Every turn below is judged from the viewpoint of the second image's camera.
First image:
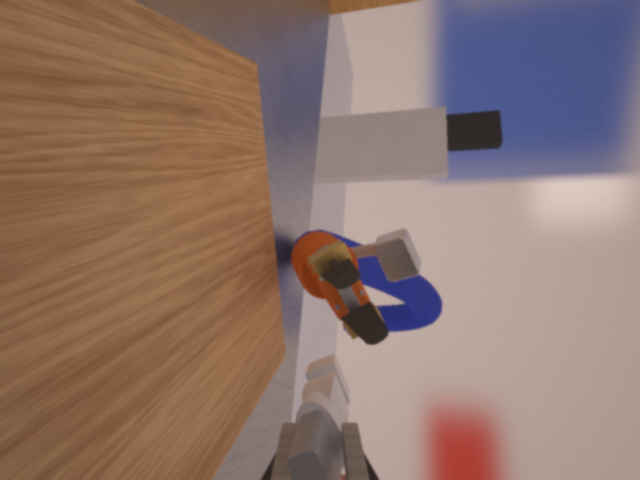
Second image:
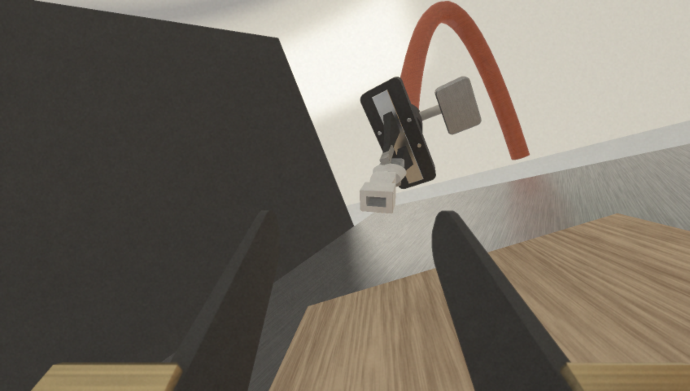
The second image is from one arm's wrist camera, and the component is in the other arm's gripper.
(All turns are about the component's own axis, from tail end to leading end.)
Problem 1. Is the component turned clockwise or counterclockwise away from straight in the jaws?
clockwise
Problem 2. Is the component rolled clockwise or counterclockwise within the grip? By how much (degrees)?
clockwise, 23 degrees
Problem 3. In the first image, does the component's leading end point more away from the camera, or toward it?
away
